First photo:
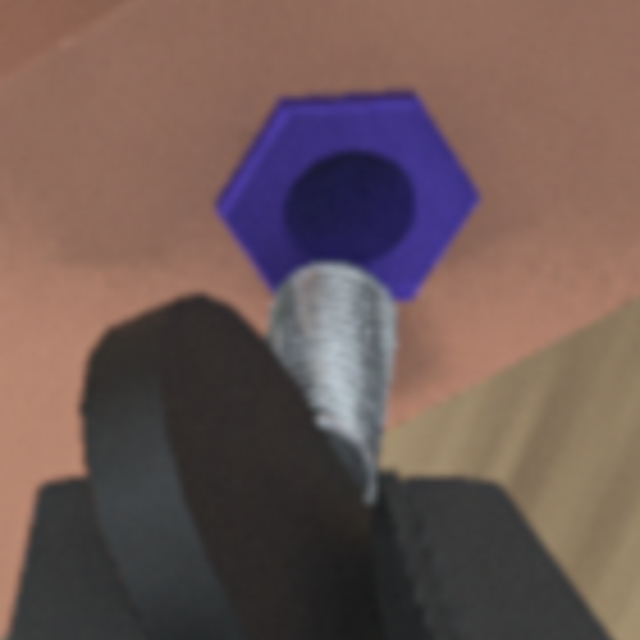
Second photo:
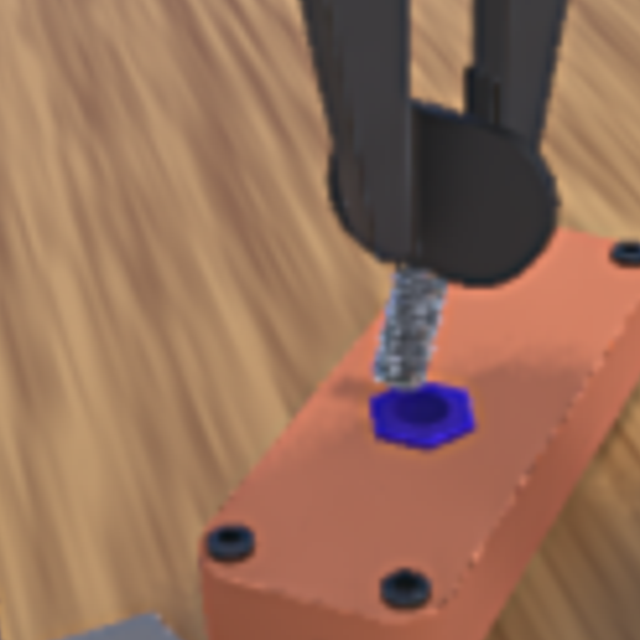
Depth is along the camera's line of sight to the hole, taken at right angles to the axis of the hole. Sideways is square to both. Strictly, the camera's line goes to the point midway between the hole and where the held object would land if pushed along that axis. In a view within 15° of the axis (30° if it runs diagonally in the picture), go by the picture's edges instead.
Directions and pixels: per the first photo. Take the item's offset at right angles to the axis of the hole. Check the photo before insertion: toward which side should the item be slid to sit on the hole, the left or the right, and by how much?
The right, 3 mm

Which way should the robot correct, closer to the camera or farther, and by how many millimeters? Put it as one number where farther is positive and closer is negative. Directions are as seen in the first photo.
-6 mm

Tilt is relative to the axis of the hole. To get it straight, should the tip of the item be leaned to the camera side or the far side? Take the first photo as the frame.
Lean it 6° to the camera side.

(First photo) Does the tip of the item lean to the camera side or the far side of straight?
It leans to the far side, by 6°.

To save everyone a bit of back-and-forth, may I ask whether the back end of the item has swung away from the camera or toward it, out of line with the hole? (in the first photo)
Toward

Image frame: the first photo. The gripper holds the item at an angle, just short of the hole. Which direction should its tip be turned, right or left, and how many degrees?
Left, 14 degrees

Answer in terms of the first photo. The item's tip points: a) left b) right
b
